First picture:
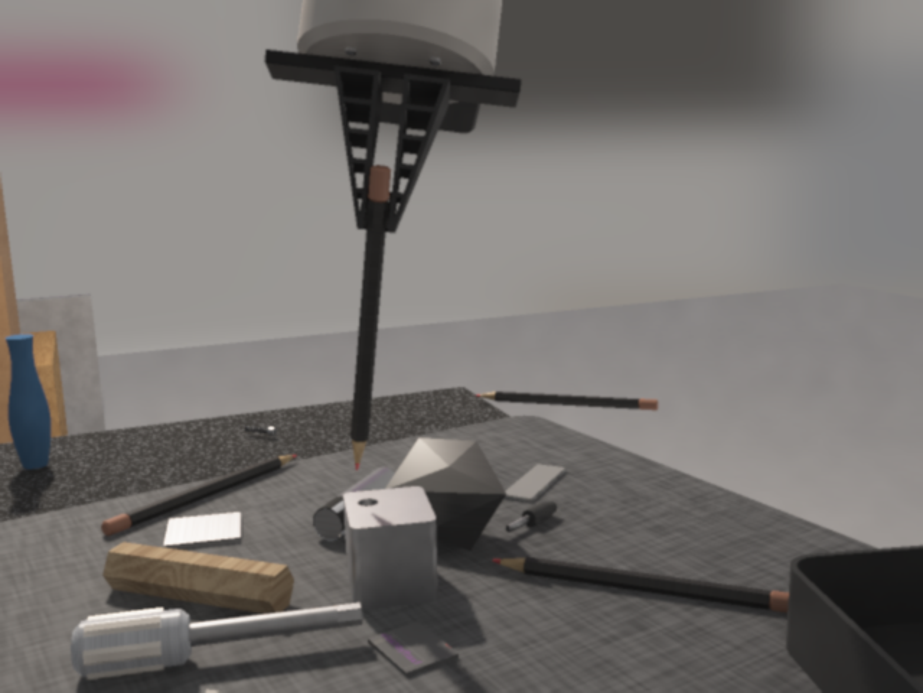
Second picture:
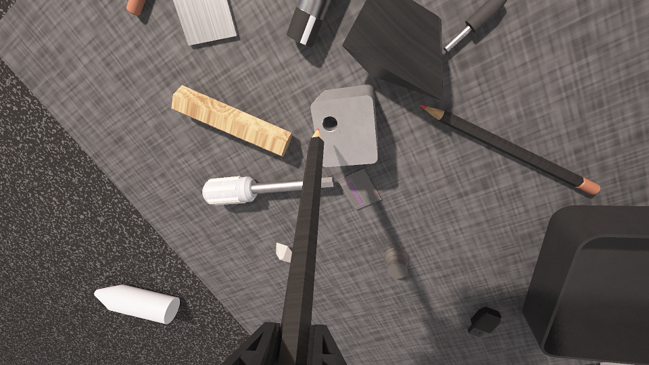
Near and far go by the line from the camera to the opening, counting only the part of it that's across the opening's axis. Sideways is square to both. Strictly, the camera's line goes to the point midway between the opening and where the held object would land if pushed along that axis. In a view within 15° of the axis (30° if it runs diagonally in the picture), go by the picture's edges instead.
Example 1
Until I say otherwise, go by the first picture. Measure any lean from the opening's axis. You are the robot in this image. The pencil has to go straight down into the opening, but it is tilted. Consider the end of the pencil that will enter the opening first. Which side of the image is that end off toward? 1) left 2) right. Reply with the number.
1

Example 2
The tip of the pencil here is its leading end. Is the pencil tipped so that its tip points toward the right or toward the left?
Its tip points toward the left.

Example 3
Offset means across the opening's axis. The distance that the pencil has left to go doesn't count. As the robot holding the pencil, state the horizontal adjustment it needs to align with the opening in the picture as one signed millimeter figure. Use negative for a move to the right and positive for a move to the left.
-4 mm

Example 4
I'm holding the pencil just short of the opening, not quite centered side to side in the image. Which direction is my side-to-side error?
Leftward.

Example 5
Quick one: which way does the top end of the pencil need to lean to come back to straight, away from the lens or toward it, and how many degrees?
Away from the lens, 10°

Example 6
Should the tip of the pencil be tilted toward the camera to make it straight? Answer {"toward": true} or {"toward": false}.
{"toward": true}

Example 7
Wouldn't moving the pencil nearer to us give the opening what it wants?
Yes

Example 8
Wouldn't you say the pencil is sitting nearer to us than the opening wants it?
No

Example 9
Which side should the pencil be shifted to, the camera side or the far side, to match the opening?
The camera side, 2 mm.
